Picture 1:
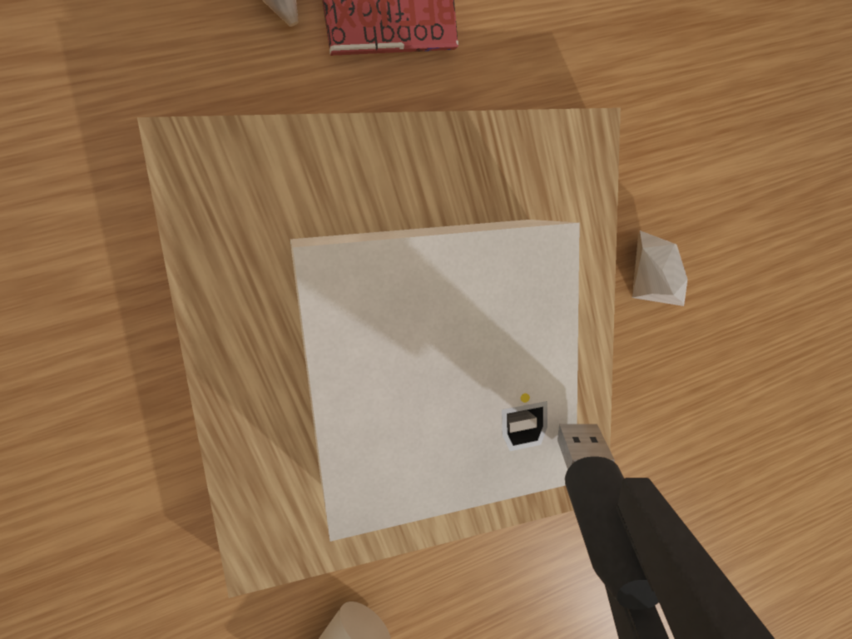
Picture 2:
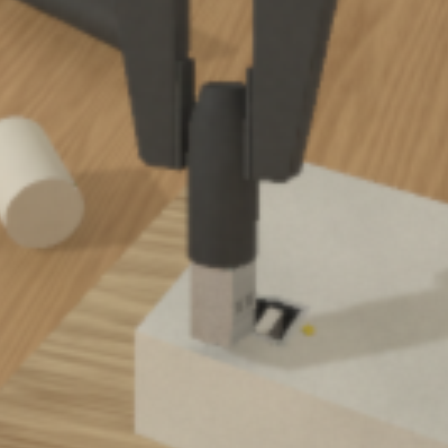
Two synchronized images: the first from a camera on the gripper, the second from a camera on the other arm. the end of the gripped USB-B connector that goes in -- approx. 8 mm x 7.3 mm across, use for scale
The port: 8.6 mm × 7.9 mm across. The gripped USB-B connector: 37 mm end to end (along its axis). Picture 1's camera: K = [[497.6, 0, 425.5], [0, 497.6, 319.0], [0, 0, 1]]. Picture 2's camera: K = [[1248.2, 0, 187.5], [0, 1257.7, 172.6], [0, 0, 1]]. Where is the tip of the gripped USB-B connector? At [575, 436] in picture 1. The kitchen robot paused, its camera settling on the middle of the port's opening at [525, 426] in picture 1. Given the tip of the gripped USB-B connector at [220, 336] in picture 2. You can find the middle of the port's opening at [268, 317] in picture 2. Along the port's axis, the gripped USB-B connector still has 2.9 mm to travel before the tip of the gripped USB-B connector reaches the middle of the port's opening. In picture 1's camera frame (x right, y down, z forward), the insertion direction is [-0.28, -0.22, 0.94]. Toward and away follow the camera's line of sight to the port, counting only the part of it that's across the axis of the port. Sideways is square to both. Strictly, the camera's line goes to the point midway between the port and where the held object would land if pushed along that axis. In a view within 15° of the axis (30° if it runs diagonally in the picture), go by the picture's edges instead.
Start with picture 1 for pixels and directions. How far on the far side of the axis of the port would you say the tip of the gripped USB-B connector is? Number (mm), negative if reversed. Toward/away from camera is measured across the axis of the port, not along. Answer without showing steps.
10

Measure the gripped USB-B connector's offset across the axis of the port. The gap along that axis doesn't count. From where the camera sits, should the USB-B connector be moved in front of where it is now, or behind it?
in front

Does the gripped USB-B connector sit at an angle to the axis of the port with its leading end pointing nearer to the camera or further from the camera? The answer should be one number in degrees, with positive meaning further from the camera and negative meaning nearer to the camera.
5.5

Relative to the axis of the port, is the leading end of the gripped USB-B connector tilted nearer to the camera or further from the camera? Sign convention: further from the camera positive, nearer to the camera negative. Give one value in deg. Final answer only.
5.5

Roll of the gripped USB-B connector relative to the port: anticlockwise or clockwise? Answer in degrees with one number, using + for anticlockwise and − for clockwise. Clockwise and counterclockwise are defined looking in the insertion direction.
-1.4

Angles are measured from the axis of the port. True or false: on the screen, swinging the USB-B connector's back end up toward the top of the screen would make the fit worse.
False
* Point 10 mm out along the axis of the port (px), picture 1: [548, 448]
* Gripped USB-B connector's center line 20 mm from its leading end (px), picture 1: [604, 506]
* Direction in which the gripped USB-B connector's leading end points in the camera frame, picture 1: [0.02, -0.41, 0.91]
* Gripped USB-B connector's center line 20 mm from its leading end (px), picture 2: [223, 204]
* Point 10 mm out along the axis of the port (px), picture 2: [272, 265]
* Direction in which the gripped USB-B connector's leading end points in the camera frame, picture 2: [-0.01, 0.97, 0.23]
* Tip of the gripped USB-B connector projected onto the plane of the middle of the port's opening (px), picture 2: [220, 351]
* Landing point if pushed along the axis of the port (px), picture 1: [568, 431]

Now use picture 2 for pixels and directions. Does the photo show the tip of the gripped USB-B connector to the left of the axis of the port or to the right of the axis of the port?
Left

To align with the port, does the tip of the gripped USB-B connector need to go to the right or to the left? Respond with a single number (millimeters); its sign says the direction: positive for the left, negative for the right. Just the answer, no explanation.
-7

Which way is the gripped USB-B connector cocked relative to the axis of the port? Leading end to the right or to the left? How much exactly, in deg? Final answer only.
2.6° right

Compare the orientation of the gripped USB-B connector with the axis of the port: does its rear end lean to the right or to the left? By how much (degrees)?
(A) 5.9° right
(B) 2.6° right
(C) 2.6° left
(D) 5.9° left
C
